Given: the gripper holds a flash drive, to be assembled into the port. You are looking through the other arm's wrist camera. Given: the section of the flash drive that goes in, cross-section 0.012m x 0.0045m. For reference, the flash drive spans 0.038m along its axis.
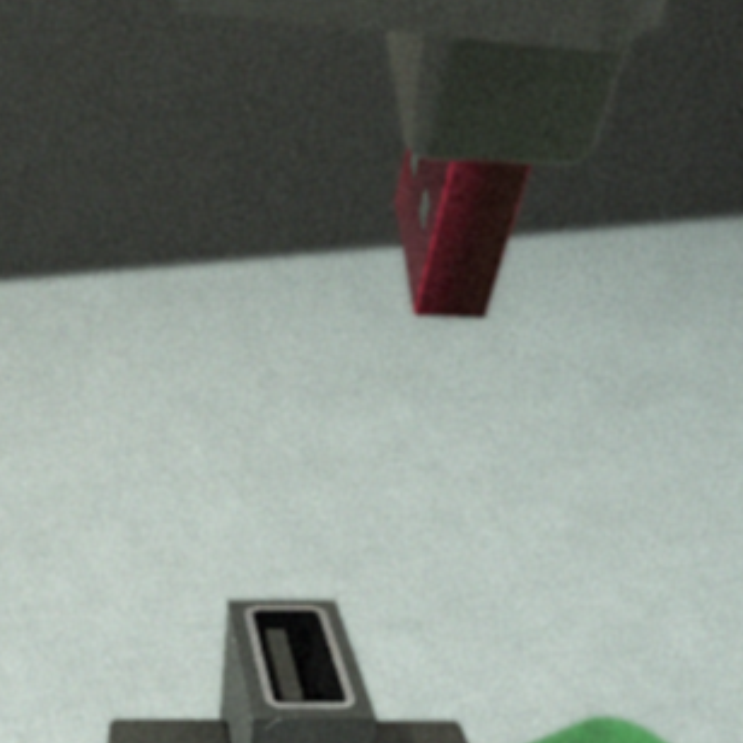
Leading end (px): (437, 259)
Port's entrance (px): (297, 654)
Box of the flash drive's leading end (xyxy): [393, 201, 486, 322]
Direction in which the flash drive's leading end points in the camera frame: [0.00, 0.66, 0.75]
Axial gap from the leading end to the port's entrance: 30.0 mm
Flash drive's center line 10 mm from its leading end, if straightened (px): (458, 98)
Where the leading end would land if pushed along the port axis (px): (386, 654)

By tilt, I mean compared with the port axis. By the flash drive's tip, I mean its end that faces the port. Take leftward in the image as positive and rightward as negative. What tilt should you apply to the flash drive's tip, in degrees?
-4.8°

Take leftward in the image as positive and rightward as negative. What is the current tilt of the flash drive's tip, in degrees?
4.8°

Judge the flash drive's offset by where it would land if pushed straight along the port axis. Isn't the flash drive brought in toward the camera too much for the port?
No

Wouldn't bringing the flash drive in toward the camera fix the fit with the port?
Yes

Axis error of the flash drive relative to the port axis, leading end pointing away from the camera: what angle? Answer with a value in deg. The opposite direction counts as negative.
20.4

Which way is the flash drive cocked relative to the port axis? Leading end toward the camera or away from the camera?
Away
